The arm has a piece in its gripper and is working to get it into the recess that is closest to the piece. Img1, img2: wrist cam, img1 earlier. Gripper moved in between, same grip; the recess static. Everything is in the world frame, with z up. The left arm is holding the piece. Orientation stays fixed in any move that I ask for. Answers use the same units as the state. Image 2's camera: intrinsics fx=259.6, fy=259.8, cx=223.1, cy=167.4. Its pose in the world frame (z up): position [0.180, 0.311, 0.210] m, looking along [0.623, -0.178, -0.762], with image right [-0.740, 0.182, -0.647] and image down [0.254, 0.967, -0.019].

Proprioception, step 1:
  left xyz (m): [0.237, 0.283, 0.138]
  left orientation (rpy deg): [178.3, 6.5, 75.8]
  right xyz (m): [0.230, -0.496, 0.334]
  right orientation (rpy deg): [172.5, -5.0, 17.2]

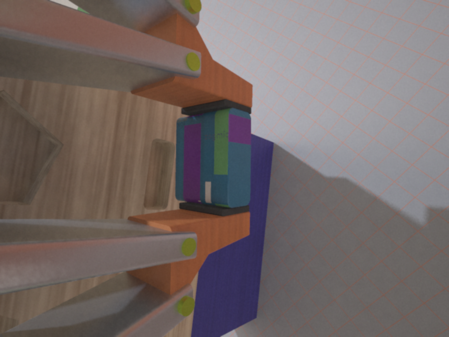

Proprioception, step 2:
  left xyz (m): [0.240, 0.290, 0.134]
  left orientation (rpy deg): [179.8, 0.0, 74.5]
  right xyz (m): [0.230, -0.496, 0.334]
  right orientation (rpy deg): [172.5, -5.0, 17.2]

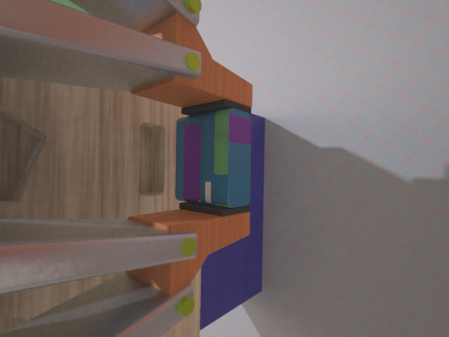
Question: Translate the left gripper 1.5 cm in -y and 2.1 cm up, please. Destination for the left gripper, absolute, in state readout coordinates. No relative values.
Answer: [0.240, 0.275, 0.155]
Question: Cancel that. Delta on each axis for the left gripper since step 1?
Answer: [0.003, 0.007, -0.004]
